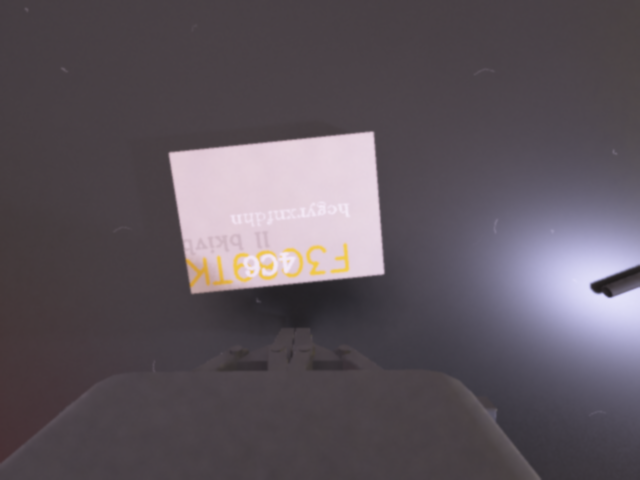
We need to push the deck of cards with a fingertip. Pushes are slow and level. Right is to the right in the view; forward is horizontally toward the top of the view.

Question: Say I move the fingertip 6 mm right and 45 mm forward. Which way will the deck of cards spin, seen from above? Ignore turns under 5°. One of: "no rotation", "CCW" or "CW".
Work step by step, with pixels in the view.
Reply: The push goes from (295, 337) to (309, 240).
In the view, it goes mostly up.
The center of mass is at (281, 214).
The push's line passes right of the center of mass.
Pushing up, right of the center of mass, turns it counterclockwise.
Answer: CCW

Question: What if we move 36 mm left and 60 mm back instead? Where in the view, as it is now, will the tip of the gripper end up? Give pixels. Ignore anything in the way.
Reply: (222, 456)
